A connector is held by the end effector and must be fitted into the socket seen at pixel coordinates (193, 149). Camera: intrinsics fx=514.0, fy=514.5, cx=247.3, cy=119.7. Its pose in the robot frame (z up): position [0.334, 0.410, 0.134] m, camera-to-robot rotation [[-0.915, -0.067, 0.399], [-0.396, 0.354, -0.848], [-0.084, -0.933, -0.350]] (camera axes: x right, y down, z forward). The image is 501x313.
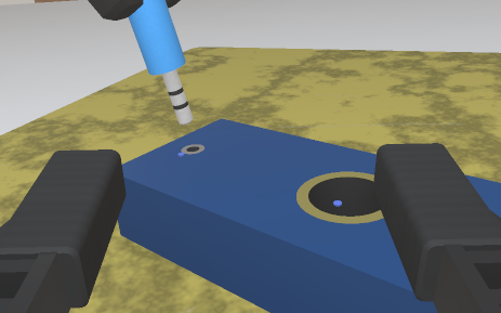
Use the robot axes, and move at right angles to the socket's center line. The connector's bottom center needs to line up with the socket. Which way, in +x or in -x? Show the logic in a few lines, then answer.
Move right ≈ 0.7 mm, along [-0.85, -0.53, 0.00]
Move away from the camera ≈ 33.9 mm, along [0.53, -0.85, 0.00]
x: 0.7 × -0.85 + 33.9 × 0.53 = 17.4 mm
Answer: +x
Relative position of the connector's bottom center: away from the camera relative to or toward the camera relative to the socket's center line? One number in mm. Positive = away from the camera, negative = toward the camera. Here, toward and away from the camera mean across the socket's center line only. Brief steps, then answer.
Bottom at (186, 122), socket at (193, 149)
Gap along the axis ≈ 21.3 mm
Pushed straight in, it lands at (197, 202)
Its miss has a component of 52.8 px toward the camera
Scale that way ≈ 1.56 px/mm
Offset = 52.8 / 1.56 = 33.8 mm
Answer: -33.8
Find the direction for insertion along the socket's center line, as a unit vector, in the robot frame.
[0.00, 0.00, -1.00]
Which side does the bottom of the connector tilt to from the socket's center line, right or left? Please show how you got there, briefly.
Bottom at (186, 122)
20 mm back along its center line: (158, 41)
If it were straight, that would be at (175, 37)
The difference has a component of 17.2 px left
At about 4.6 px/mm, that's 17.2 / 4.6 = 3.7 mm
Its tail end leans asin(3.7 / 20) = 11° that way, so its bottom points right
Answer: Right
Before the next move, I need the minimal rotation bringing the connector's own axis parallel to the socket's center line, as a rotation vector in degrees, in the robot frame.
[7, -8, 0]
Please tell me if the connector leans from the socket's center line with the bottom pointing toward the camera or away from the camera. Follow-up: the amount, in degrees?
Away, 2°
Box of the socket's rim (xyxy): [186, 146, 199, 151]
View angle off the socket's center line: 67°
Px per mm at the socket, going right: 3.2
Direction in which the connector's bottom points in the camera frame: [0.26, 0.88, 0.39]
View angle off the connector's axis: 69°
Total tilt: 11°
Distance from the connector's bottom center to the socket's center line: 33.9 mm
